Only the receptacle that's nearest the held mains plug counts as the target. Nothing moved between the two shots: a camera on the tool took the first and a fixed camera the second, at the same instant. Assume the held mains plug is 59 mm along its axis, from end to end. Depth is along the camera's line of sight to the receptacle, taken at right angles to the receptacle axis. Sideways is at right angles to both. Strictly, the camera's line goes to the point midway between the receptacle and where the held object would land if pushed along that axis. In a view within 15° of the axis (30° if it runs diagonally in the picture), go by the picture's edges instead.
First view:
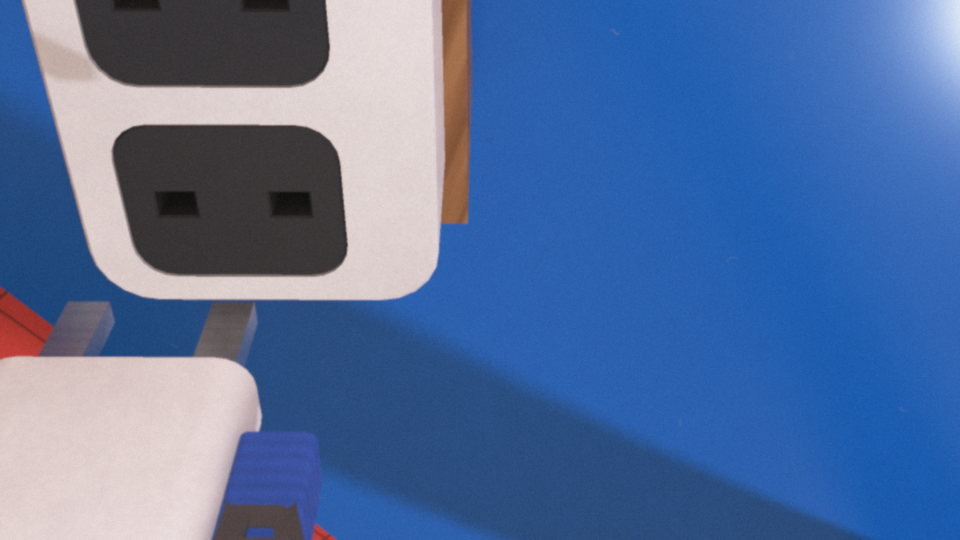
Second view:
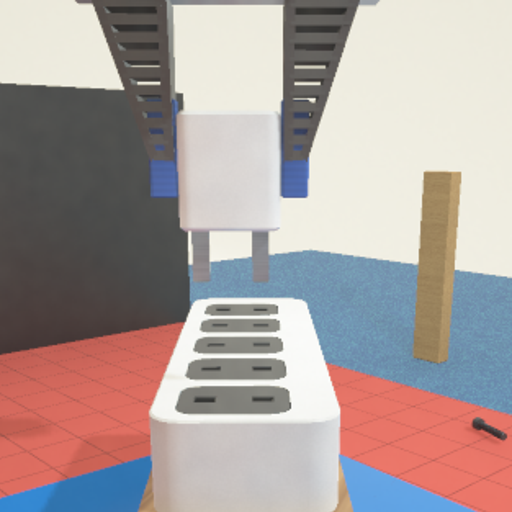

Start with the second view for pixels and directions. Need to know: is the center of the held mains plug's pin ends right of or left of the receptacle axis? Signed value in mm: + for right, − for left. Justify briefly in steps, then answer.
Tip at (231, 281), receptacle at (233, 399)
Gap along the axis ≈ 43.7 mm
Pushed straight in, it lands at (233, 392)
Its miss has a component of 0.6 px left
Scale that way ≈ 2.6 px/mm
Offset = 0.6 / 2.6 = 0.2 mm
So: -0.2
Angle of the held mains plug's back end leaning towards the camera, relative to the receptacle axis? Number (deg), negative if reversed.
0
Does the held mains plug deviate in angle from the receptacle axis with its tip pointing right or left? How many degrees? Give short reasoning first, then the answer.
Tip at (231, 281)
50 mm back along its center line: (229, 139)
If it were straight, that would be at (229, 139)
The difference has a component of 0.0 px left
At about 2.84 px/mm, that's 0.0 / 2.84 = 0.0 mm
Its back end leans asin(0.0 / 50) = 0° that way
So: 0°
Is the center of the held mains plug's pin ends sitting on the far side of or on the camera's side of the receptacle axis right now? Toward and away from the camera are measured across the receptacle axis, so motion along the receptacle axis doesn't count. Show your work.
The second view: tip at (231, 281), receptacle at (233, 399)
The first view: tip at (164, 310), receptacle at (233, 204)
Let g be the gap along the axis, d the offset away from the second view's camera, and s the offset to the right in the second view
s ≈ -0.2 mm
In the second view it looks 44.0 mm out along the axis: 0.95 g + 0.32 d = 44.0
In the first view it looks 18.8 mm out along the axis: 0.57 g - 0.73 d - 0.37 s = 18.8
Solving: g = 43.5 mm, d = 8.3 mm
So: far side
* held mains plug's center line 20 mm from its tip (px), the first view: (126, 399)
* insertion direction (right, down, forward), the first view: [0.01, -0.58, 0.81]
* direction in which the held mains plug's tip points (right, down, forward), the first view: [0.01, -0.58, 0.81]
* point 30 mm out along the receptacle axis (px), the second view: (232, 322)
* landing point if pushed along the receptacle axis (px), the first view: (224, 167)
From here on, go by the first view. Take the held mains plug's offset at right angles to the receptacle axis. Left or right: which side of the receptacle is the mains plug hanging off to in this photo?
left
